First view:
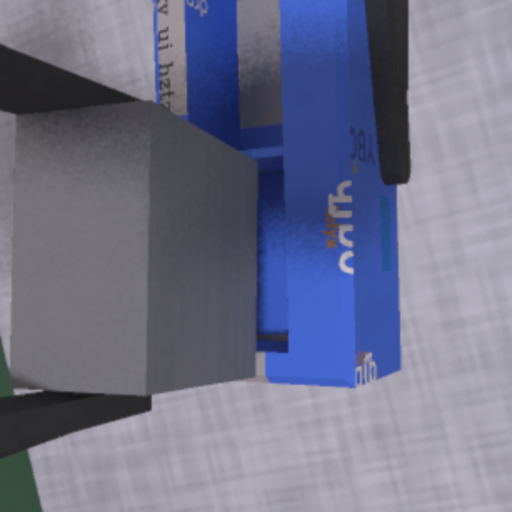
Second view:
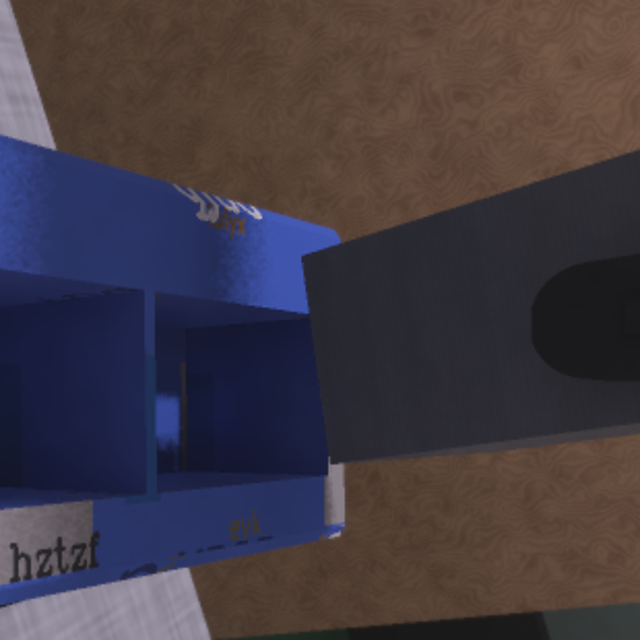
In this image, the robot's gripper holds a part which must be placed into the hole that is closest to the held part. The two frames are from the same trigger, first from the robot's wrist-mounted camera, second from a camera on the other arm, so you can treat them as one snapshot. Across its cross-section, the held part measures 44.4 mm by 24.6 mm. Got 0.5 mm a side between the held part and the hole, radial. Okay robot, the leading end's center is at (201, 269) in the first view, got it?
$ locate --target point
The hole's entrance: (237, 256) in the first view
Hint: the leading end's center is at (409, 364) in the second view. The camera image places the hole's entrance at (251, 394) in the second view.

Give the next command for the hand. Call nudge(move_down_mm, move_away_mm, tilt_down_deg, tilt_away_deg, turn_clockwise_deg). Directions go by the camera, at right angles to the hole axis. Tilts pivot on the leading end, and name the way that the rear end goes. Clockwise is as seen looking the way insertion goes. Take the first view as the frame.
nudge(-2.9, 3.4, 5, 8, 0)
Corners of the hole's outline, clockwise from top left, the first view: (188, 165), (283, 155), (288, 353), (193, 349)
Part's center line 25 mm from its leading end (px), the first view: (149, 260)
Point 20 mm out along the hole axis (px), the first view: (193, 256)
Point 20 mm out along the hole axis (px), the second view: (383, 390)
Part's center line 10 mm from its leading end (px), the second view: (483, 349)
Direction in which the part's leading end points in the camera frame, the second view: [-0.69, 0.16, 0.71]
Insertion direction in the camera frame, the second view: [-0.75, 0.02, 0.66]
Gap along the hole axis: 0.0223 m
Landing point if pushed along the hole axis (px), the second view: (262, 371)
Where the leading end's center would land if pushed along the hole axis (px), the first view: (249, 268)
